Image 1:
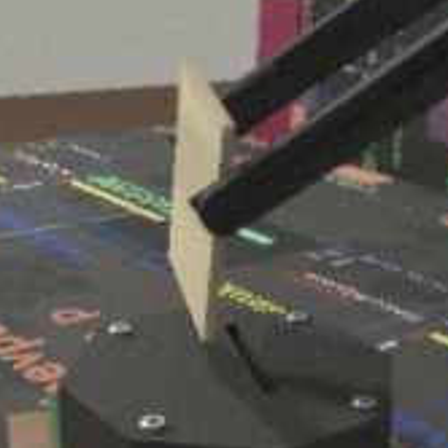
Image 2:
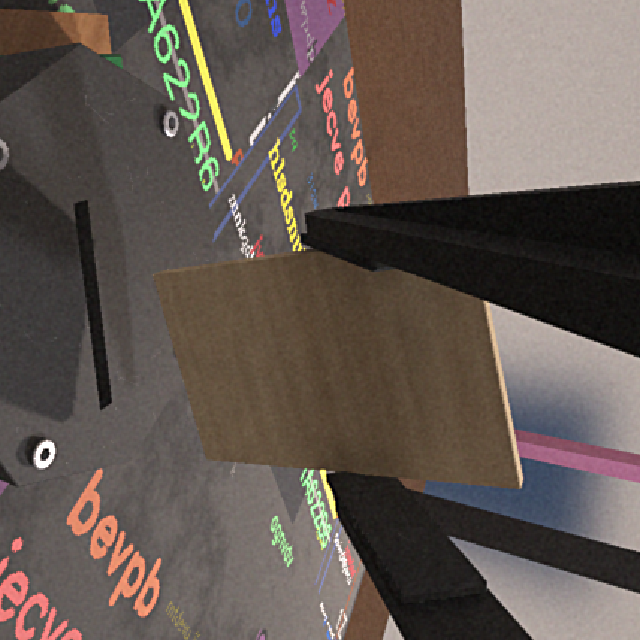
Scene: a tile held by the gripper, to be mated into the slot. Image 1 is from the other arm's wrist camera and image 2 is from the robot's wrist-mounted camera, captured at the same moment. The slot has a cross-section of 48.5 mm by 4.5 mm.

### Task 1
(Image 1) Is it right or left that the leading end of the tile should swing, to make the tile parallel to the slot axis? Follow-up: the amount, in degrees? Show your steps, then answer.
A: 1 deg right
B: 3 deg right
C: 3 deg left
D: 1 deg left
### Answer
Leading end at [190, 297]
50 mm back along its center line: [202, 145]
If it were straight, that would be at [192, 133]
The difference has a component of 10.7 px right
At about 3.62 px/mm, that's 10.7 / 3.62 = 3.0 mm
Its rear end leans asin(3.0 / 50) = 3° that way, so its leading end points left
Answer: B
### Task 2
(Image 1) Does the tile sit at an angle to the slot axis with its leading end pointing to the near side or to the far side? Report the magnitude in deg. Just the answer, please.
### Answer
12 deg to the far side
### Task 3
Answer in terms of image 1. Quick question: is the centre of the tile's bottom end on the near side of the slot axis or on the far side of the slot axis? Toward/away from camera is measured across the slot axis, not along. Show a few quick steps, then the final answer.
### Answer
Image 1: leading end at [190, 297], slot at [249, 356]
Image 2: leading end at [183, 367], slot at [94, 309]
Let g be the gap along the axis, d the offset away from image 1's camera, and s the offset to the right in image 1
s ≈ -18.2 mm
In image 1 it looks 17.2 mm out along the axis: 0.91 g + 0.42 d + 0.01 s = 17.2
In image 2 it looks 10.2 mm across the axis (down is positive): 0.98 d + 0.19 s = 10.2
Solving: g = 12.7 mm, d = 13.9 mm
Answer: far side
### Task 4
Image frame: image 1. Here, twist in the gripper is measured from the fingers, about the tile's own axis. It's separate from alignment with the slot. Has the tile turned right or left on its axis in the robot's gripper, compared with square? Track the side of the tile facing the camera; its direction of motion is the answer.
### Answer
right
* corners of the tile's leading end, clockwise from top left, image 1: [168, 257], [178, 257], [214, 341], [202, 342]
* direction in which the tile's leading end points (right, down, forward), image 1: [-0.14, 0.83, 0.55]
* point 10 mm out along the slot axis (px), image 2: [129, 314]
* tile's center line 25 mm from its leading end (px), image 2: [278, 365]
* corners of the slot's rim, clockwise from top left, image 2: [73, 203], [87, 199], [112, 402], [100, 411]
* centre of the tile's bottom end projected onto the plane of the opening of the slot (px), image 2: [139, 358]
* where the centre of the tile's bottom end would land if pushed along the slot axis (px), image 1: [189, 335]
